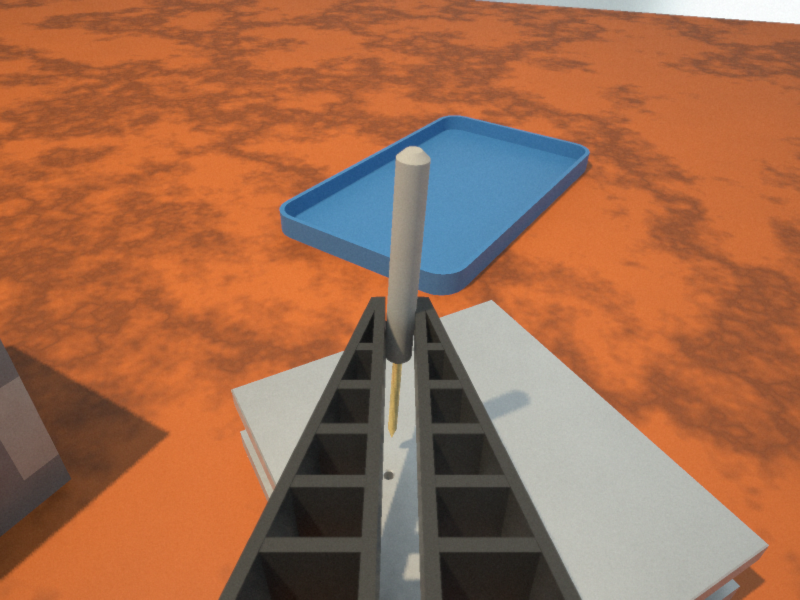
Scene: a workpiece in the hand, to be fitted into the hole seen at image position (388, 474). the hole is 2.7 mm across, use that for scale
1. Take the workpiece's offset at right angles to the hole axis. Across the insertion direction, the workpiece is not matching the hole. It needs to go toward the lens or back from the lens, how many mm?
Toward the lens, 7.9 mm.
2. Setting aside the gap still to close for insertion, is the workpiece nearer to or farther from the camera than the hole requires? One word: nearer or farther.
farther
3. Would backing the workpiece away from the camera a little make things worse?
Yes
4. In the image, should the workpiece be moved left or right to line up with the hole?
Left
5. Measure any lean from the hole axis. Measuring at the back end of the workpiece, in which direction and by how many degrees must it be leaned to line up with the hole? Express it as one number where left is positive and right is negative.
+2°
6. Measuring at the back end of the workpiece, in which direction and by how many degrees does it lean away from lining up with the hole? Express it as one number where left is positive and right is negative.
-2°
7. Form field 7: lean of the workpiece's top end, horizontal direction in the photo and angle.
Right, 2°
